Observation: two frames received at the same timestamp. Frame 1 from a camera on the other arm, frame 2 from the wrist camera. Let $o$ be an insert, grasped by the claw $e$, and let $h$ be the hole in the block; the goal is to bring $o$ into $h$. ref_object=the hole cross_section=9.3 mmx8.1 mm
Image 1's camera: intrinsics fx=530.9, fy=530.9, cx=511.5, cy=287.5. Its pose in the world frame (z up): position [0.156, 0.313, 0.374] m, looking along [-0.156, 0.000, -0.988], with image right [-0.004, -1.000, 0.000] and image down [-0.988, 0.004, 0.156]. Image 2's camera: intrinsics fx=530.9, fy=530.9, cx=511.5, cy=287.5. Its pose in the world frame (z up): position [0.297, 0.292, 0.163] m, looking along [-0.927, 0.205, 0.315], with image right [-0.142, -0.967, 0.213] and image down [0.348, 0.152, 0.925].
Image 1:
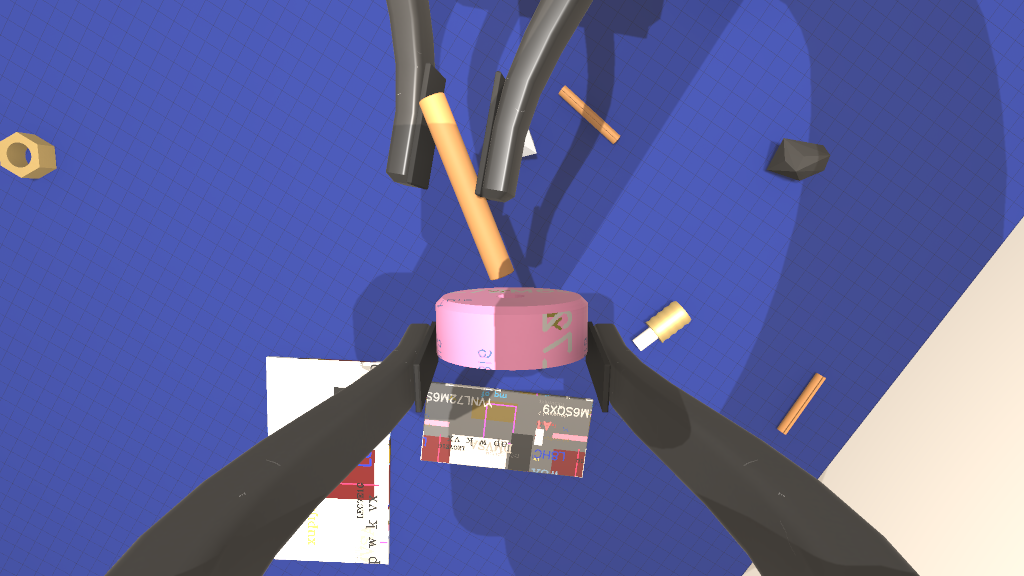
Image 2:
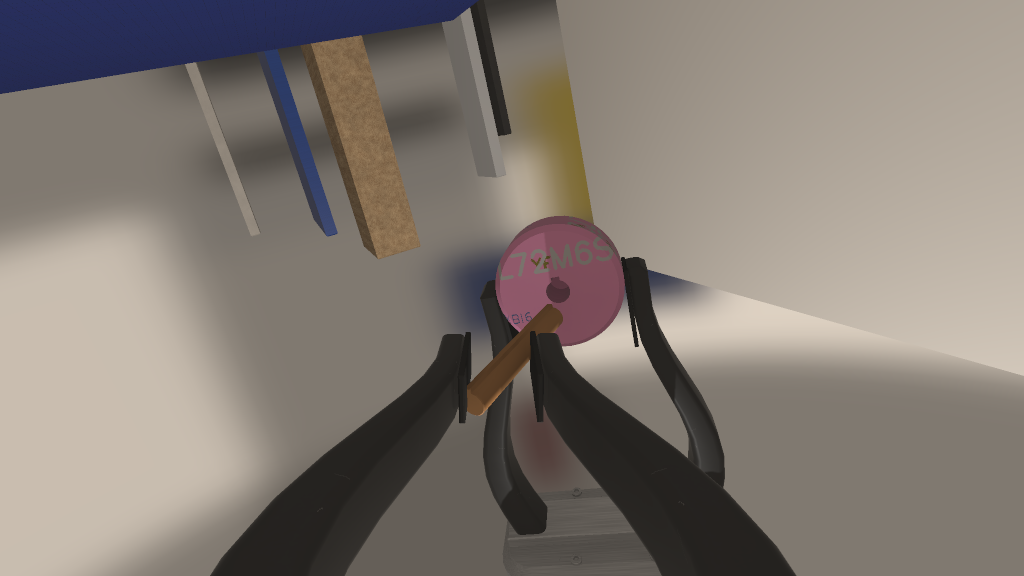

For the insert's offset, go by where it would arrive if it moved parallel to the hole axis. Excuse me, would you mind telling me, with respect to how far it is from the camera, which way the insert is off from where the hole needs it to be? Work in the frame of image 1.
Too near the camera

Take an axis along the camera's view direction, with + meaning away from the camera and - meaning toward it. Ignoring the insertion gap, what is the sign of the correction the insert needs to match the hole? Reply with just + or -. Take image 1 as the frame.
+

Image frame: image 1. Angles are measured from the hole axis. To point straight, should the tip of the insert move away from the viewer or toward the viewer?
toward

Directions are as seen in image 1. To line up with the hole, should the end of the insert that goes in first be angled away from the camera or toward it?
toward

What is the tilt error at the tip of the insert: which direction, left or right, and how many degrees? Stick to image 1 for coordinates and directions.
Right, 21°
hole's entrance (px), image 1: (510,296)
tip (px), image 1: (502,275)
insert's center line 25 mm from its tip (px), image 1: (468,189)
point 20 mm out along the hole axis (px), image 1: (510,226)
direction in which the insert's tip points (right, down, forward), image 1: [0.36, 0.91, 0.18]
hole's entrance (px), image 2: (558,291)
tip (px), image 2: (553,316)
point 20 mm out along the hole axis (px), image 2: (553,313)
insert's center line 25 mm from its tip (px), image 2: (518,354)
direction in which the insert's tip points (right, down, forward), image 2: [0.47, -0.41, 0.78]
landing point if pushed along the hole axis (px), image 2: (554,309)
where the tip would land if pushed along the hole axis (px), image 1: (502,299)
